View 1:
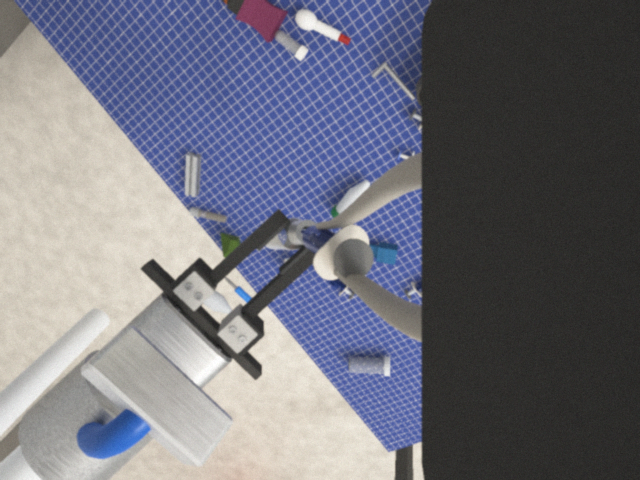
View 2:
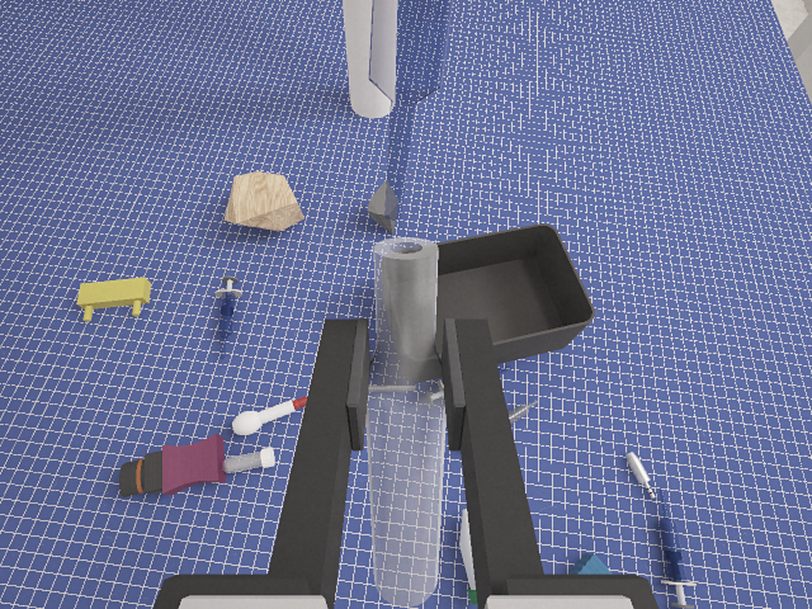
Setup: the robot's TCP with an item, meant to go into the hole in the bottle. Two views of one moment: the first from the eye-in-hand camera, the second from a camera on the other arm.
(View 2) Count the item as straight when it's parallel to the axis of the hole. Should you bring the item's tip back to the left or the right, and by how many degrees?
The right, 6°
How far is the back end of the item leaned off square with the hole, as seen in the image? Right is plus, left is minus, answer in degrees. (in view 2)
6°
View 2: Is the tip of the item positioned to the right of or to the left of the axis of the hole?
left
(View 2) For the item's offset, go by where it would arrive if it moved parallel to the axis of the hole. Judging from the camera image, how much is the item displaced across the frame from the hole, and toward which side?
2.6 mm toward the left
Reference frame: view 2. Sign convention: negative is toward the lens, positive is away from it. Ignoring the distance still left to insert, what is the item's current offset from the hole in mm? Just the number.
-3.1
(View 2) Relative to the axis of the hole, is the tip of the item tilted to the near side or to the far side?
far side
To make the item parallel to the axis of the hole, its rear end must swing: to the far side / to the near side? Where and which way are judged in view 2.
far side
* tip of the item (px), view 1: [303, 232]
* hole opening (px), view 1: [307, 232]
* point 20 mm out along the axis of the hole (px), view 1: [317, 230]
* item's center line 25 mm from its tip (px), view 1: [315, 238]
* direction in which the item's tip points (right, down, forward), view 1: [-0.25, -0.14, 0.96]
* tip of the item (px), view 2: [393, 217]
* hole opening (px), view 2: [406, 247]
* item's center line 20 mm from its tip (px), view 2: [402, 111]
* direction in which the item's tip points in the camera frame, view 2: [-0.10, 0.83, 0.55]
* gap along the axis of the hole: 7.6 mm
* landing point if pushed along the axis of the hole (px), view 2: [393, 252]
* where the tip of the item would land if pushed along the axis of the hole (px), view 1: [300, 232]
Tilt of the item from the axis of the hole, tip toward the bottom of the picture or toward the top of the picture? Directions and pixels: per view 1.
up
